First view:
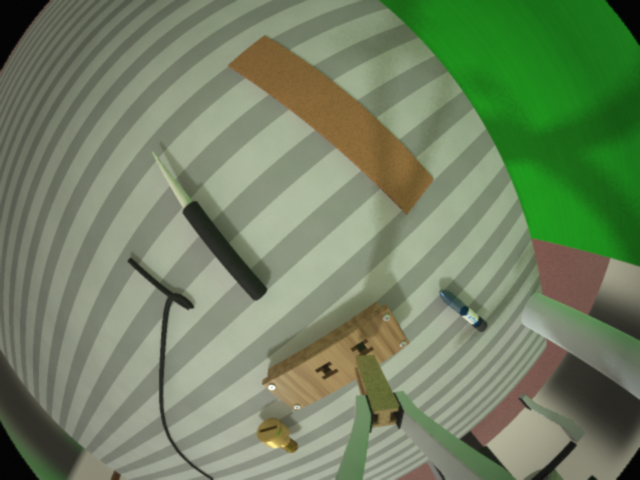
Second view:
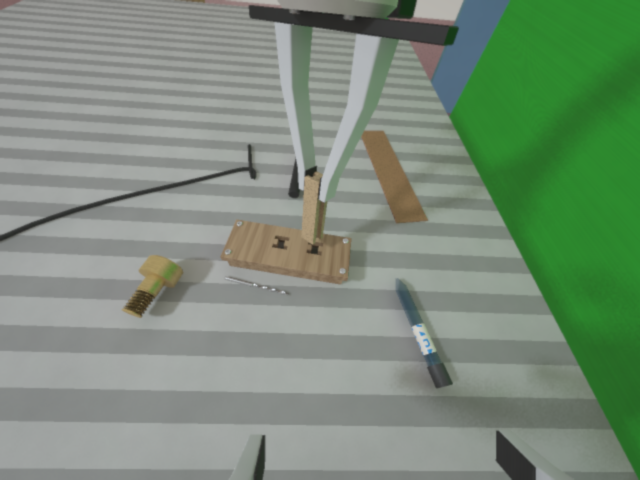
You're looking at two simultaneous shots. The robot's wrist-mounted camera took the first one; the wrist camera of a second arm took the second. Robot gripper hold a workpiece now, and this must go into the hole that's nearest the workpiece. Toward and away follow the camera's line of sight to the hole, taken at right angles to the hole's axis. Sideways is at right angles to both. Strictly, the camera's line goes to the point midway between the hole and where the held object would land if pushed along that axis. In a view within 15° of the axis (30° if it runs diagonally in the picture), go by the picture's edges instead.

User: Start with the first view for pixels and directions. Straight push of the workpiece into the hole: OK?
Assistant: No. Tilt the workpiece's tail end 3° to the right and 13° away from the viewer, pivoting on its tip. Turn it 34° anticlockwise, as seen from its tail end. Shift the workpiece 4 mm to the right. Then slide it straight in.
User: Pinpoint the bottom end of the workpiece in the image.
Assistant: (364, 362)
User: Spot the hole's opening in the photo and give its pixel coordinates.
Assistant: (362, 349)
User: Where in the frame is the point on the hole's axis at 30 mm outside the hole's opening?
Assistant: (376, 374)
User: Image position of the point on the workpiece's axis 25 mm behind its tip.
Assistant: (371, 381)
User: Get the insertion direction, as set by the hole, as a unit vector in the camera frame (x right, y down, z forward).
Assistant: [-0.17, -0.19, 0.97]
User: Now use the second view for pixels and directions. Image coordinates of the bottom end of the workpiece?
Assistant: (312, 238)
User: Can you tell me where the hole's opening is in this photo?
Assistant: (314, 247)
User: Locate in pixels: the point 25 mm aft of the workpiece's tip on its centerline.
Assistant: (314, 215)
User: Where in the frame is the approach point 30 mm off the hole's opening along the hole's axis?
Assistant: (317, 228)
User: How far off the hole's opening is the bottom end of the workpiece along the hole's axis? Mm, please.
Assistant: 14 mm
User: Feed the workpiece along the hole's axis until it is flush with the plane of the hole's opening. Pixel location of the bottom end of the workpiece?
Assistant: (311, 246)
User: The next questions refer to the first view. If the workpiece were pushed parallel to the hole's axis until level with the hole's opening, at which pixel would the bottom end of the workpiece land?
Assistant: (358, 351)
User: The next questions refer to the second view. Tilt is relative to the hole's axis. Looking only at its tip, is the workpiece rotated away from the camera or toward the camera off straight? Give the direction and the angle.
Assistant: Toward the camera, 13°
